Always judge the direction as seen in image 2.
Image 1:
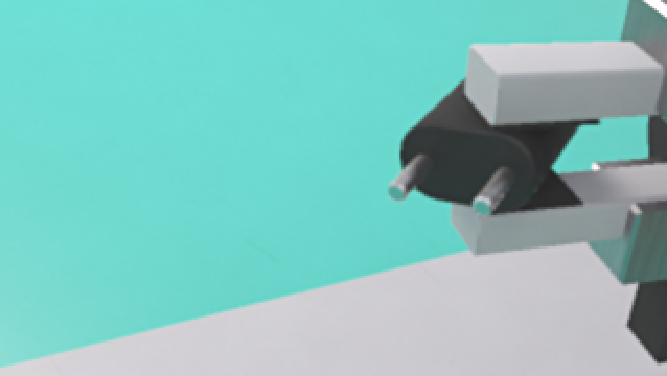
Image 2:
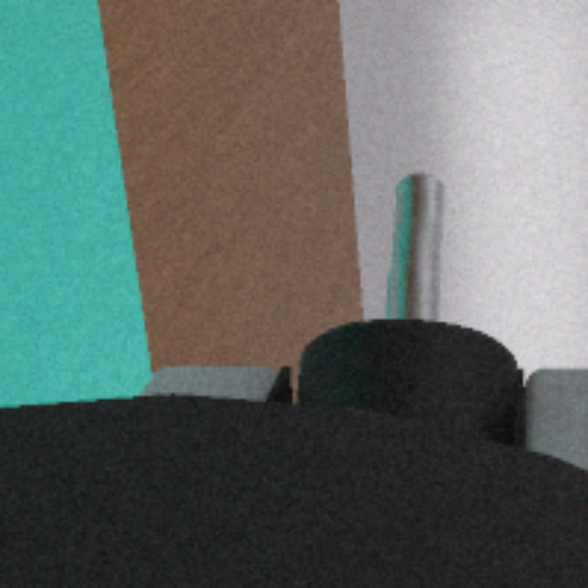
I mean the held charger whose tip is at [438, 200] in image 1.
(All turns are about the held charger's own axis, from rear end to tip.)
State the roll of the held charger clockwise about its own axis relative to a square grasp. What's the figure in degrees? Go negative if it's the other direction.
8
